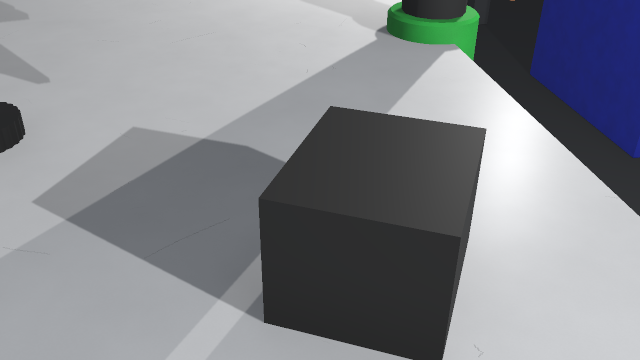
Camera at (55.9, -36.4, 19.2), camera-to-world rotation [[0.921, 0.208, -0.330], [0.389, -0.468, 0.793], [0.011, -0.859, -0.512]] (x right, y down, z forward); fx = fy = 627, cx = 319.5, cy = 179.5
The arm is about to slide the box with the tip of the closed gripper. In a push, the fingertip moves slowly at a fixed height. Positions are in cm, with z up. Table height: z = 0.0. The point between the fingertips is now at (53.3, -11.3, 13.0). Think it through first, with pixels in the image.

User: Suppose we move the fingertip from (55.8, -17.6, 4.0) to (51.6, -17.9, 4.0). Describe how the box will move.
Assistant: Center of mass: (379, 221)
Path: (515, 295) to (399, 270)
Looking along the push, its line passes 4.1 cm left of the center of mass.
Pushing on the left turns it clockwise.
Answer: It slides, and turns clockwise by about 20° (seen from above).
